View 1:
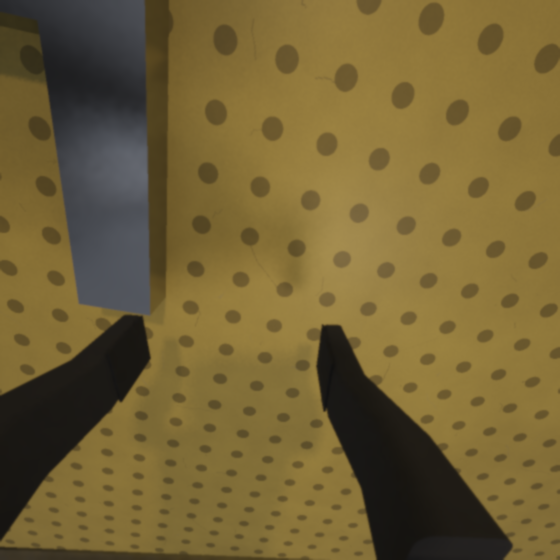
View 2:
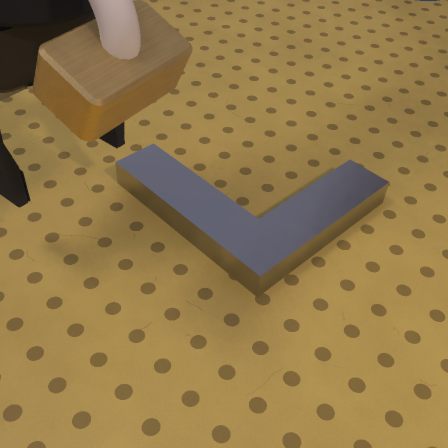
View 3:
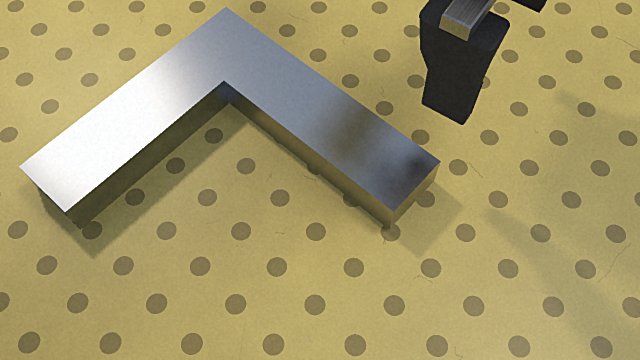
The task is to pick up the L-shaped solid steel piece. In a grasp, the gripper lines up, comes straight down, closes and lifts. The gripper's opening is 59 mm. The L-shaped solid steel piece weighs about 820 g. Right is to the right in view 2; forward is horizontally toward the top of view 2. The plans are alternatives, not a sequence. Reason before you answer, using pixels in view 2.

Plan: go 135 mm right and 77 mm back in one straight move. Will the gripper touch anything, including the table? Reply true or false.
Path of the gripper's tip: [65, 166] to [334, 282]
Height above the table: 40 mm to 40 mm
Nothing is in the way.
Answer: false

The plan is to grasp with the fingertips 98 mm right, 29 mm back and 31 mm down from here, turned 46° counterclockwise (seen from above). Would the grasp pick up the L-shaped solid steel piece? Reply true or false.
Open fingertips: [234, 213] and [252, 291]
Their height above the table: 9 mm
Way in: a finger hits the L-shaped solid steel piece at [236, 203].
Answer: false

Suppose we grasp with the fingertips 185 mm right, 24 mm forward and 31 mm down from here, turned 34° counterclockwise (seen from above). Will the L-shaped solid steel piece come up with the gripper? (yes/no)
Open fingertips: [389, 225] and [377, 163]
Their height above the table: 9 mm
Way in: clear.
The fingers overlap it by 8 mm from their tips.
They meet a corner or a slope.
That's too steep for friction to hold.
Answer: no

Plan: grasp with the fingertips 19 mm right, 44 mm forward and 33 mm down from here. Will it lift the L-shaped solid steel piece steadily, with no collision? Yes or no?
Open fingertips: [81, 188] and [149, 145]
Their height above the table: 7 mm
Way in: clear.
The fingers overlap it by 10 mm from their tips.
They meet a corner or a slope.
That's too steep for friction to hold.
Answer: No

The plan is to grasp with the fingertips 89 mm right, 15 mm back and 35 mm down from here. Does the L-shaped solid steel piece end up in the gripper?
Open fingertips: [192, 266] and [257, 210]
Their height above the table: 5 mm
Way in: clear.
The fingers overlap it by 12 mm from their tips.
Width at the pads: 32 mm
Once gripped, the pads press on it about 5° from head-on.
Weight: about 820 g
Center of mass: [251, 211], 23 mm horizontally from the middle of where it's gripped
The pads can hold that.
Answer: Yes
